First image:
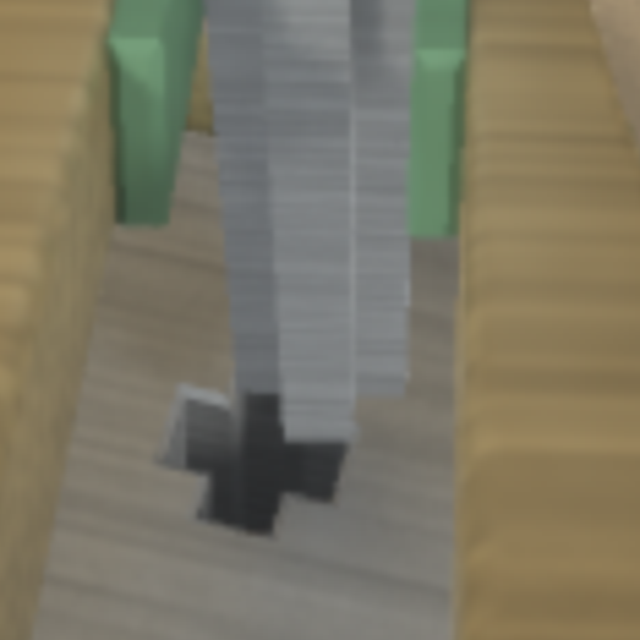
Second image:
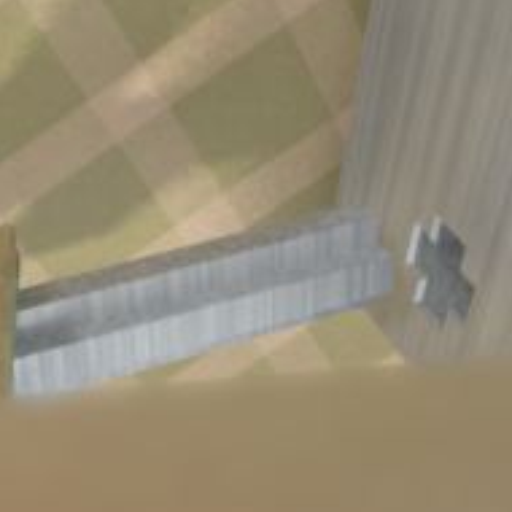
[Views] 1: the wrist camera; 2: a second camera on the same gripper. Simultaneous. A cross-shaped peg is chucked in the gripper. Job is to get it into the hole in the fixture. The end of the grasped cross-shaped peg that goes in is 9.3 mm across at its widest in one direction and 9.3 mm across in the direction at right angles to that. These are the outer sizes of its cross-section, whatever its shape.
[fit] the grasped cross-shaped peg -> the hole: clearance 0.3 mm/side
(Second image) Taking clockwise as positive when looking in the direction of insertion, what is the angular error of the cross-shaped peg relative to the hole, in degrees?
-11°
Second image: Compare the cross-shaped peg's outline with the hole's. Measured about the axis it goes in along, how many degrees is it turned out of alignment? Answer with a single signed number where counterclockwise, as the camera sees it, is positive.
+11 degrees
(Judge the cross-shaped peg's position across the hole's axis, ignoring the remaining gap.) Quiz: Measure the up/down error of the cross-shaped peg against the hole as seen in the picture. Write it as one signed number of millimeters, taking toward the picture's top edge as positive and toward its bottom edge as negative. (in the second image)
+4 mm
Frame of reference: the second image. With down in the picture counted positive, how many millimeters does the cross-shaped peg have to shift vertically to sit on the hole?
4 mm
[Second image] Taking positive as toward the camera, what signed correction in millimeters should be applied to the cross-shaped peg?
-1 mm
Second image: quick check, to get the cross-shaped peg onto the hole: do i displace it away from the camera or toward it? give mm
away from the camera, 1 mm
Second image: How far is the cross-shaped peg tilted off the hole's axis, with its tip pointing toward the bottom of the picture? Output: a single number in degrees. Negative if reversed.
-3
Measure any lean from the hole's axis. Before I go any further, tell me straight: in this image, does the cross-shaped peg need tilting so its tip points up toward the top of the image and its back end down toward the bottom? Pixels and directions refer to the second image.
No
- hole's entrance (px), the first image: (257, 445)
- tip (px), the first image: (323, 364)
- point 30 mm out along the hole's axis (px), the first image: (260, 149)
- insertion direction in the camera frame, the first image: [-0.09, 0.62, 0.78]
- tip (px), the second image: (365, 253)
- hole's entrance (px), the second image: (438, 275)
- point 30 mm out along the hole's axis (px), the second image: (151, 340)
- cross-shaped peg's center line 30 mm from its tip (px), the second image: (71, 333)
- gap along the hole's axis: 8 mm
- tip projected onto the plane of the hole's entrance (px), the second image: (435, 238)
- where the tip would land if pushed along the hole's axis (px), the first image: (319, 429)
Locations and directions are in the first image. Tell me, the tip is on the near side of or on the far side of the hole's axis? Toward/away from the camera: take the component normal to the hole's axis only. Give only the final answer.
far side
